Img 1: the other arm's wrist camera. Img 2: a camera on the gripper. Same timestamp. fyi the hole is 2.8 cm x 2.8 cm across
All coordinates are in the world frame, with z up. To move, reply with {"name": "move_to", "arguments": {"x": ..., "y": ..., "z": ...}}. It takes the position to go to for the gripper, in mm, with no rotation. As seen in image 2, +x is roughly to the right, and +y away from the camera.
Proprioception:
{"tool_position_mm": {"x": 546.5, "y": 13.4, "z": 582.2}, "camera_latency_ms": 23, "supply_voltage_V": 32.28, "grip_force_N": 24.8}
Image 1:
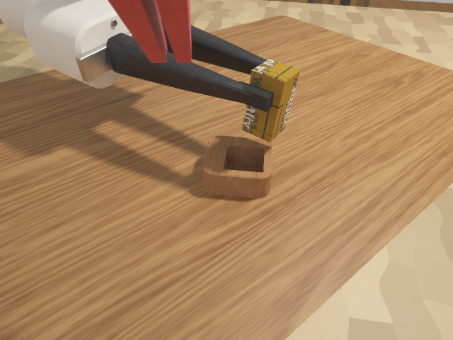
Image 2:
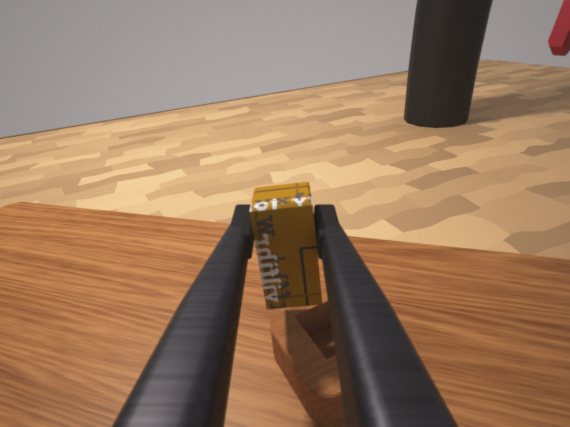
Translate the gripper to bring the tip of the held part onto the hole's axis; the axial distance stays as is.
{"name": "move_to", "arguments": {"x": 563.6, "y": 7.4, "z": 582.2}}

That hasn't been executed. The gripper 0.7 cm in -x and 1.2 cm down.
{"name": "move_to", "arguments": {"x": 539.5, "y": 13.4, "z": 570.2}}
